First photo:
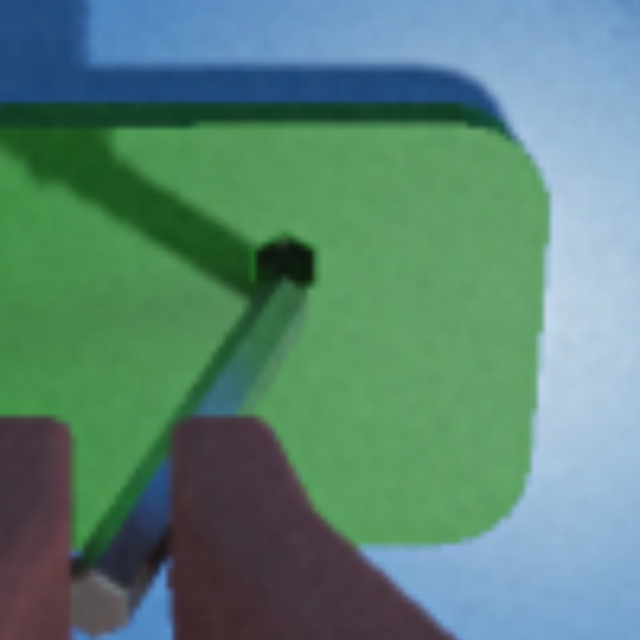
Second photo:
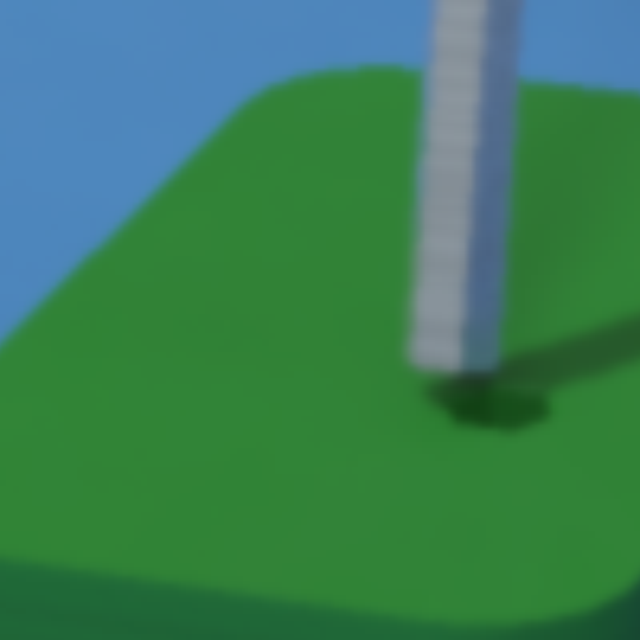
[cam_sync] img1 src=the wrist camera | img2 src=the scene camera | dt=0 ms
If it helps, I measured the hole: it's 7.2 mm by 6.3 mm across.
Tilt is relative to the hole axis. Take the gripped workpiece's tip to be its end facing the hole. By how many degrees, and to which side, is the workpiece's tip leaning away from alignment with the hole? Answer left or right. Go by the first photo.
17 degrees, right
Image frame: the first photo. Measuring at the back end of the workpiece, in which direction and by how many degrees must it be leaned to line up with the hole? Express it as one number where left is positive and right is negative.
-17°
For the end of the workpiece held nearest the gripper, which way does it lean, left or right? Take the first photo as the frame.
left
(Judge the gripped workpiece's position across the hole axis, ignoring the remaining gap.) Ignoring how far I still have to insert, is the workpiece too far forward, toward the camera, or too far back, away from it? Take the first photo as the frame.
It's too far back.
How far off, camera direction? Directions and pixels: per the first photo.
3.4 mm too far from the camera.
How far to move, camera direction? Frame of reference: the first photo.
3.4 mm toward the camera.
